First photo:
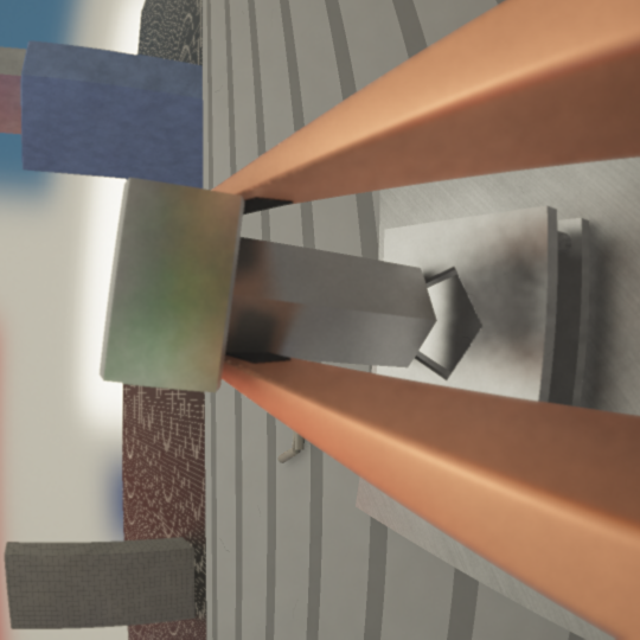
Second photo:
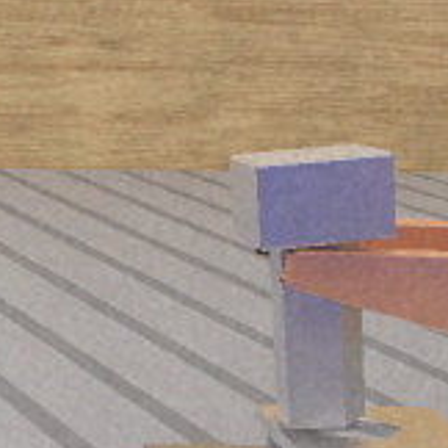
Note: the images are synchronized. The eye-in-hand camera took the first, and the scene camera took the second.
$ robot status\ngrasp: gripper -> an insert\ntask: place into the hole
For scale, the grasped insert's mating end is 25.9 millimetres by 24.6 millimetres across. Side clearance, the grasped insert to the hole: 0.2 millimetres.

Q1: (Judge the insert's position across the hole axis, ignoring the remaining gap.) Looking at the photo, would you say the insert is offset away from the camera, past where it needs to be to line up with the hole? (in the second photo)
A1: No

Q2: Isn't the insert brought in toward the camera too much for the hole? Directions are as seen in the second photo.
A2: Yes

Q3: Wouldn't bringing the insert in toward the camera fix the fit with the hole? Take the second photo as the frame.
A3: No

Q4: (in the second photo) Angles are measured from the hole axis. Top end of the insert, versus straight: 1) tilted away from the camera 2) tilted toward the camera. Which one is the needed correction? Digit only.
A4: 2

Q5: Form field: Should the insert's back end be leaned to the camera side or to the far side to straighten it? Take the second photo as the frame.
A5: The back end should be leaned 2° to the camera side.

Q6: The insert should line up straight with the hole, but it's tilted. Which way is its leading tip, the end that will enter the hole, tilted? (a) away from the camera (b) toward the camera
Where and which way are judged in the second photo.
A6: b

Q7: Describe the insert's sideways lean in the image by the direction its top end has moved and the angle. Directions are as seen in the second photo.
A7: Left, 8°

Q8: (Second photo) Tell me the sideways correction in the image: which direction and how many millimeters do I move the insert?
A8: Right, 10 mm
